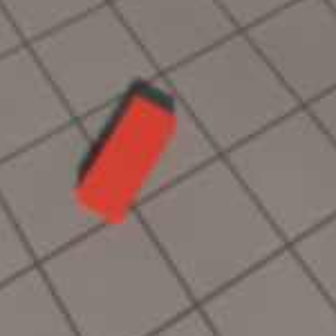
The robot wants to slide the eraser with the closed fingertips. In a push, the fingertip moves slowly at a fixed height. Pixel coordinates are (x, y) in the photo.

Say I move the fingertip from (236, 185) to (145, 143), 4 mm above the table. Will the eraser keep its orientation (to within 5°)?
No.
